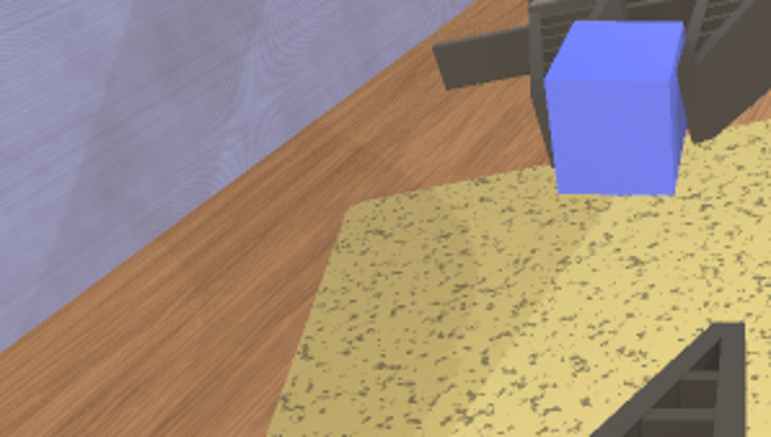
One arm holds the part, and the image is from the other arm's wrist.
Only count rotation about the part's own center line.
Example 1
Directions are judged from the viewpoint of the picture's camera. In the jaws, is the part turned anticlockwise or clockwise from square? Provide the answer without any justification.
Clockwise
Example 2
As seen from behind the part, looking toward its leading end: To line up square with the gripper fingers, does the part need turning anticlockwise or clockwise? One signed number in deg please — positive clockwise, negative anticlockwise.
11
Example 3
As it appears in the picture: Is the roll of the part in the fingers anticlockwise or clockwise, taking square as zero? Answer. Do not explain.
Clockwise
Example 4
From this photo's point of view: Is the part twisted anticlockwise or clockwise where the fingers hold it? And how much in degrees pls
Clockwise, 11 deg
